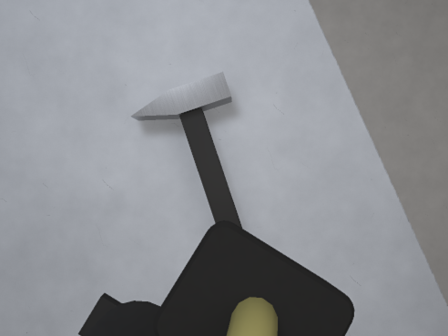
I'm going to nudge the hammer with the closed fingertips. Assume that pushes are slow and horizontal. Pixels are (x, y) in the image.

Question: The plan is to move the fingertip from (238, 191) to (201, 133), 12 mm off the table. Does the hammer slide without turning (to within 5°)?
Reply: No.
